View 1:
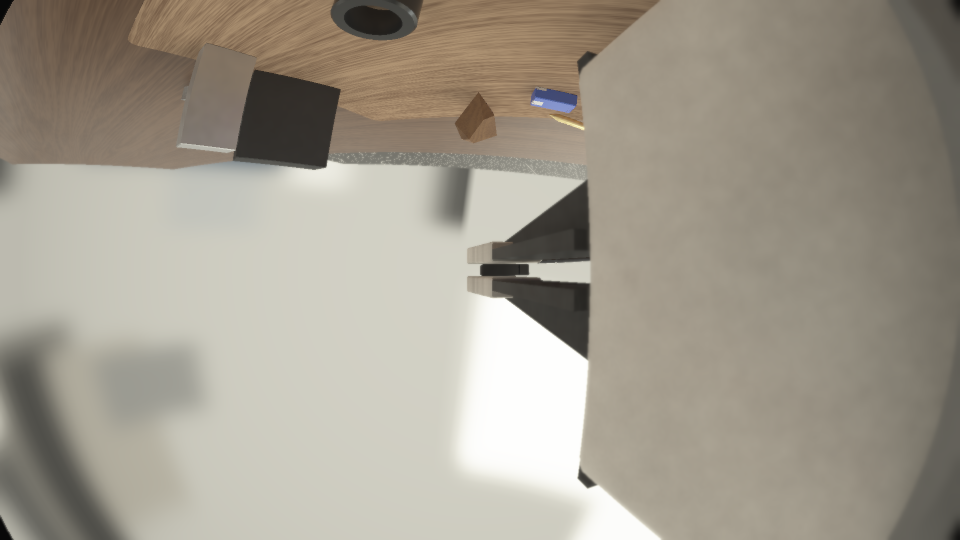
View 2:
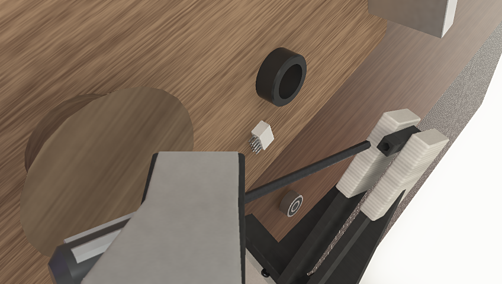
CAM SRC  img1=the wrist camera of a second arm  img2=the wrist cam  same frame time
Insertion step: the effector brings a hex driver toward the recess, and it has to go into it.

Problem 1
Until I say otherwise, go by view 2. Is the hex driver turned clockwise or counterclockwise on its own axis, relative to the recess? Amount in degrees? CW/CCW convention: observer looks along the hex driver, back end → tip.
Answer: Hard to tell from this view: probably between 22° clockwise and 9° counterclockwise. I'd look again from closer, or from another side.

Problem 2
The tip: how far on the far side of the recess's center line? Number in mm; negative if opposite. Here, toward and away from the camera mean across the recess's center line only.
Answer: +3.0

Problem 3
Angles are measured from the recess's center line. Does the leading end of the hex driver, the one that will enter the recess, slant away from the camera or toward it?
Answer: toward

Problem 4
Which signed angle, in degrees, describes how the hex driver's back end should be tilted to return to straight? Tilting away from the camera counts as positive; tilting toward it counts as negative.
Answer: -9°

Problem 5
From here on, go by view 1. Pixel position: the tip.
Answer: [537, 261]

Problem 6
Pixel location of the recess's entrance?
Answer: [527, 269]

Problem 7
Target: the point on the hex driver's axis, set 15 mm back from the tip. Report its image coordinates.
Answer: [565, 259]

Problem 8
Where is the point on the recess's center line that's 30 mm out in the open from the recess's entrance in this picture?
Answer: [580, 269]

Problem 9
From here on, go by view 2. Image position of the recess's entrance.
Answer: [385, 146]

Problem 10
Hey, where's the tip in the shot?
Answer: [368, 144]

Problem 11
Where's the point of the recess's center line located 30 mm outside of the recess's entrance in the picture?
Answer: [338, 165]

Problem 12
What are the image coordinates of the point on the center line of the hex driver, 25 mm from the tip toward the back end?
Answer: [320, 165]

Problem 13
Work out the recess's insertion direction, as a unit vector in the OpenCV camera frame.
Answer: [0.72, -0.20, 0.66]

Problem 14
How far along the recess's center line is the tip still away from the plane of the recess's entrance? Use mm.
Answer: 5.2 mm

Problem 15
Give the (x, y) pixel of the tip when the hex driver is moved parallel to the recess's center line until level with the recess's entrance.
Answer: [375, 141]

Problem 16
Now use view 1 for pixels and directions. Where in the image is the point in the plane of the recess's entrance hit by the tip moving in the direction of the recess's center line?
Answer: [527, 261]

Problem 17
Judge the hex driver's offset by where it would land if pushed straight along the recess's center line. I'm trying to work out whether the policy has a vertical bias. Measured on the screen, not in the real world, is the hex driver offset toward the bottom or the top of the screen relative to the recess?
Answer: Top
